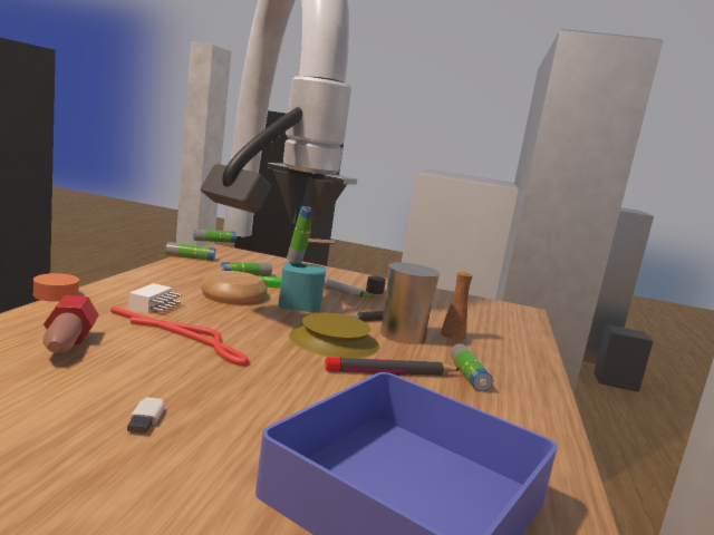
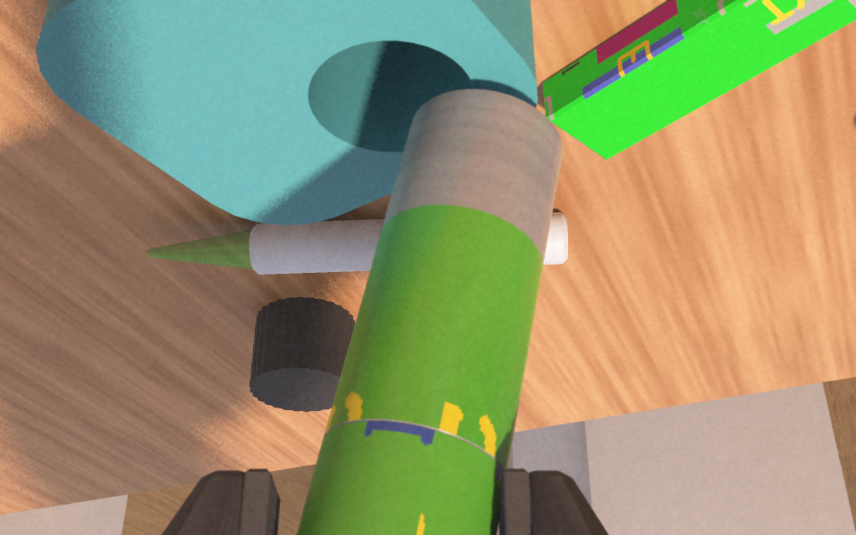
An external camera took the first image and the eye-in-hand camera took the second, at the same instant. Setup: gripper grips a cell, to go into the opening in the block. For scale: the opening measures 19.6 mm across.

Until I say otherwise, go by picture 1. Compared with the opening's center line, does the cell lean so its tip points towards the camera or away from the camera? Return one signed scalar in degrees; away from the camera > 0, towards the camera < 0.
+8
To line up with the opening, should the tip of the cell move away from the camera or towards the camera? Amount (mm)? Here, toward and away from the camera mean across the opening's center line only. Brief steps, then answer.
Picture 1: tip at (294, 260), opening at (298, 265)
Picture 2: tip at (486, 140), opening at (391, 100)
Let g be the gap along the axis, d the offset away from picture 1's camera, and s the offset to the right in picture 1
s ≈ -6.0 mm
In picture 1 it looks 5.3 mm out along the axis: 0.97 g + 0.24 d = 5.3
In picture 2 it looks 11.3 mm across the axis (right is positive): 0.68 d - 0.73 s = 11.3
Solving: g = 2.9 mm, d = 10.2 mm
=> towards, 10.2 mm
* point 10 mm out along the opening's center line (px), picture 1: (299, 257)
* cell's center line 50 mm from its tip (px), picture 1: (305, 221)
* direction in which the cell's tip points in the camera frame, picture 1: [-0.29, 0.89, 0.35]
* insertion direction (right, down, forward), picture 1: [-0.14, 0.96, 0.23]
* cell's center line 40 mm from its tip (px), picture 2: (416, 448)
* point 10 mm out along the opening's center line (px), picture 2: (390, 168)
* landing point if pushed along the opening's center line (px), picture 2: (485, 122)
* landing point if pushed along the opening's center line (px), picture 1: (293, 262)
